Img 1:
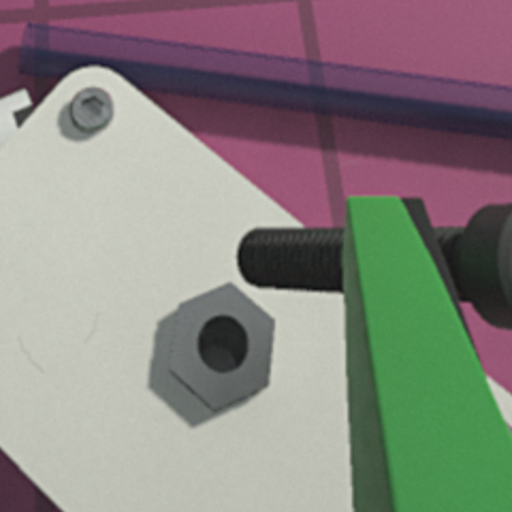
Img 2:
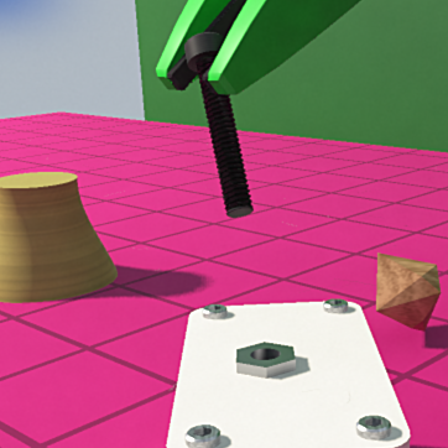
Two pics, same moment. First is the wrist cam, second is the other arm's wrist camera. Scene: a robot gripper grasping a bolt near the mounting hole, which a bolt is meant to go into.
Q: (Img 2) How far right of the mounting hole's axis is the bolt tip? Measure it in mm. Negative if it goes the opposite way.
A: -3
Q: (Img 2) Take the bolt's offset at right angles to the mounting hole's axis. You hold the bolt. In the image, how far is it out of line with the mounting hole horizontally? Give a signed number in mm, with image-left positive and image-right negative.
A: +3 mm
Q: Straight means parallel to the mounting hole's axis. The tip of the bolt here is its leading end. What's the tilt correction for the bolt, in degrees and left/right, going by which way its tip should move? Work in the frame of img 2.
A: 9° left
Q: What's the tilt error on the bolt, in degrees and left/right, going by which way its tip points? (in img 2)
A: 9° right
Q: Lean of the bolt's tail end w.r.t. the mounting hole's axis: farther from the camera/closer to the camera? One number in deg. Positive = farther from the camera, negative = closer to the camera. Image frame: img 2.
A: +31
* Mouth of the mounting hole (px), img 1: (223, 343)
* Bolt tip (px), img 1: (257, 257)
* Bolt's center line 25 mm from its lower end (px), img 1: (457, 263)
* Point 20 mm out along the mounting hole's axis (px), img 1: (234, 307)
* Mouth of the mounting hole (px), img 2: (265, 354)
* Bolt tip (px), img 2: (240, 213)
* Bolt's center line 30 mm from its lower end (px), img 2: (208, 57)
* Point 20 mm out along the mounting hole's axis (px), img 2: (260, 249)
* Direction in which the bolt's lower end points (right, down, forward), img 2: [0.21, 0.95, -0.22]
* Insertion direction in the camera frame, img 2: [0.02, 0.95, 0.30]
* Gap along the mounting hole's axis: 27 mm
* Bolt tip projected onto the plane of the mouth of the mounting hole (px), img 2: (247, 355)
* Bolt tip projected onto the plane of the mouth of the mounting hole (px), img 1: (238, 314)
